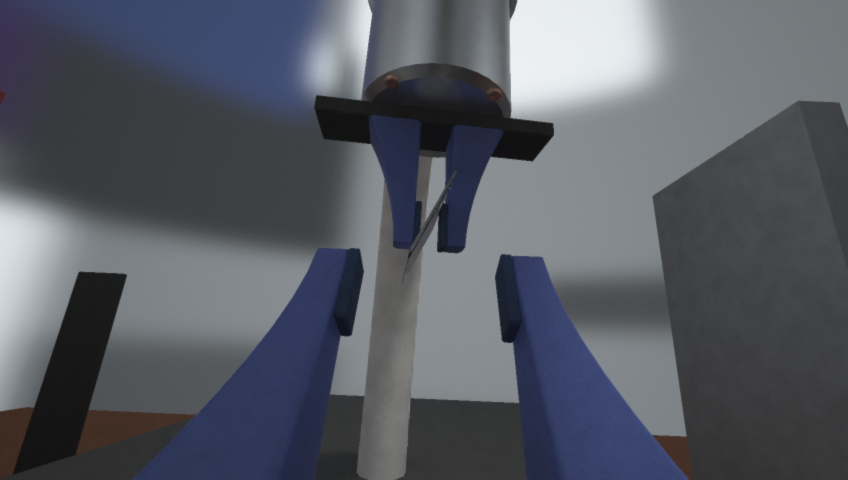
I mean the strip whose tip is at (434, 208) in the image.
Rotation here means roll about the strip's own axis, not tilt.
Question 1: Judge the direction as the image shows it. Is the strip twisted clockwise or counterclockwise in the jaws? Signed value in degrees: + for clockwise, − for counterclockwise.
+25.1
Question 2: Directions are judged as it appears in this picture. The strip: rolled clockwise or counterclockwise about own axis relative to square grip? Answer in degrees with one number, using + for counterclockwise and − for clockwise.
-25.1
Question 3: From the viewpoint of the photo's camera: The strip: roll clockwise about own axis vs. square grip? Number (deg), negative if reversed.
+25.1
